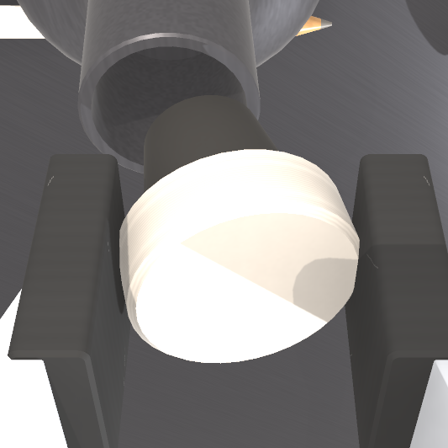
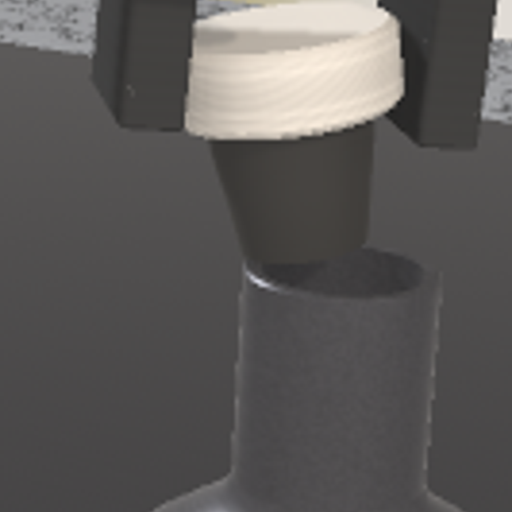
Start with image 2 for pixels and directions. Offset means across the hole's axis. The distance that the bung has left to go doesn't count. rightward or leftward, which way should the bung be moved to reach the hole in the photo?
rightward
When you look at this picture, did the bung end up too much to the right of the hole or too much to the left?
left
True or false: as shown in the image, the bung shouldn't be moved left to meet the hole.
True
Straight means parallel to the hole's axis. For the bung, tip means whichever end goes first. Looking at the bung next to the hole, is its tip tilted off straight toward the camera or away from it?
Its tip is tilted off away from the camera.
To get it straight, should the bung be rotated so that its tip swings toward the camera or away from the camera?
Toward the camera
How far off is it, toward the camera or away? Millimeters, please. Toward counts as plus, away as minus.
-2.5 mm
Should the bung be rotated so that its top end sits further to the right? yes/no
yes
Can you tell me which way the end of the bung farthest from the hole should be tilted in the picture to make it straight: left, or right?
Right
